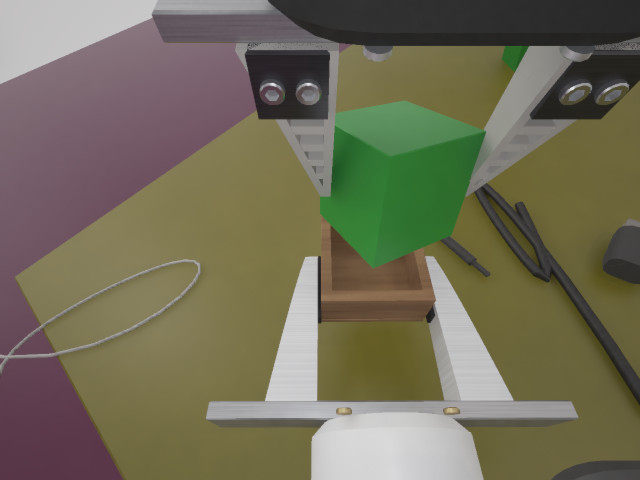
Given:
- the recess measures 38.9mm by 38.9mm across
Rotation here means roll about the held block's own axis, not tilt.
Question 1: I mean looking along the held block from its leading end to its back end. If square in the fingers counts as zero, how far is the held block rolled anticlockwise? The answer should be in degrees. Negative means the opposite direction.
-29

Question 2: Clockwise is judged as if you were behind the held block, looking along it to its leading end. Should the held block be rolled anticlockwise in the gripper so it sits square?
no

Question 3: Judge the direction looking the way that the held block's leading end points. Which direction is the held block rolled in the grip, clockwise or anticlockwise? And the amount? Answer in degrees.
29° anticlockwise
